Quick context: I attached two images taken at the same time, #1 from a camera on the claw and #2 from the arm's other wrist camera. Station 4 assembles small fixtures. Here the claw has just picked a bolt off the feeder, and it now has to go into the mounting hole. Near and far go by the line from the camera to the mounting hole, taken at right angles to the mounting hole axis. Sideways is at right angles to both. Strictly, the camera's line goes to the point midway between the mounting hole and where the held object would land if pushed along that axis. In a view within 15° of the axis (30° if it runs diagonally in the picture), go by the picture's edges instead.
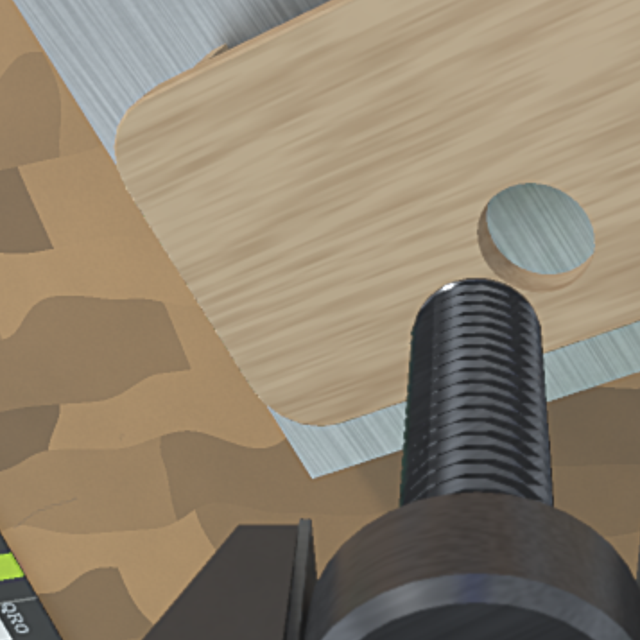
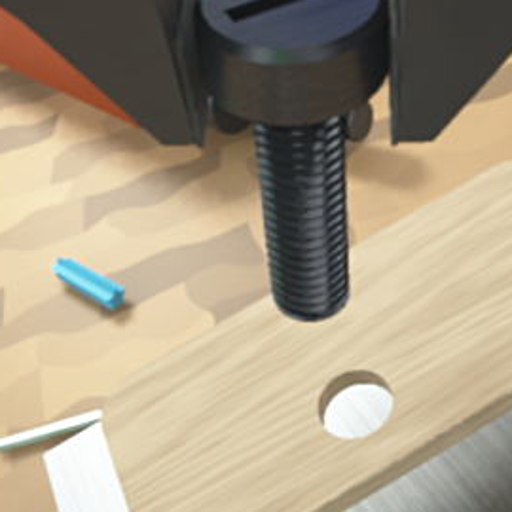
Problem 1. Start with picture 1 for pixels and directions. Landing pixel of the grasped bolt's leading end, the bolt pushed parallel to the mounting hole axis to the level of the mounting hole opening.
(535, 215)
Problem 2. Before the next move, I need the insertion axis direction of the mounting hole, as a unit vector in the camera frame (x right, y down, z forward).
[0.23, -0.54, 0.81]
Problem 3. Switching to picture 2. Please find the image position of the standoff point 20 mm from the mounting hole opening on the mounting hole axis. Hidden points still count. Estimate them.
(329, 348)
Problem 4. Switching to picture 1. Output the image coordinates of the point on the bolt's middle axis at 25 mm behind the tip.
(476, 444)
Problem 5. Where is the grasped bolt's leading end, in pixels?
(476, 333)
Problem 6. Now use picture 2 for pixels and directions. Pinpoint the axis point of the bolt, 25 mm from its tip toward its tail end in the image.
(304, 203)
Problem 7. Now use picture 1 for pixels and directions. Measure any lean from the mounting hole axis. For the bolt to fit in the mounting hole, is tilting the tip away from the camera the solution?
No
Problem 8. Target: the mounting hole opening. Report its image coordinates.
(535, 239)
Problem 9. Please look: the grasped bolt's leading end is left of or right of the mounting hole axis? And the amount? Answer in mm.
left, 1.5 mm
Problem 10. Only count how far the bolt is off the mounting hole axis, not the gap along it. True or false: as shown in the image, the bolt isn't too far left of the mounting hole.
False
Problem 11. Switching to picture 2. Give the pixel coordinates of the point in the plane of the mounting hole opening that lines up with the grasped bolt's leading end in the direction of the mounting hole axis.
(353, 388)
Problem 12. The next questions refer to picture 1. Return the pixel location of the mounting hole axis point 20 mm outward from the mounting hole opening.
(503, 305)
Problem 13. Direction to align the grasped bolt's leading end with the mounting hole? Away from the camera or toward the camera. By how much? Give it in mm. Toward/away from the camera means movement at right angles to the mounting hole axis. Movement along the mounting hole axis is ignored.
away, 3.2 mm
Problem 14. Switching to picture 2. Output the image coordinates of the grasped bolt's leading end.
(310, 292)
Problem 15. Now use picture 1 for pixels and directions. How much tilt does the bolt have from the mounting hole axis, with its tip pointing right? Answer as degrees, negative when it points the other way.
-12.1
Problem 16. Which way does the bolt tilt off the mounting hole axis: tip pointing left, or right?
left
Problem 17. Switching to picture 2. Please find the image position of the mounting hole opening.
(354, 402)
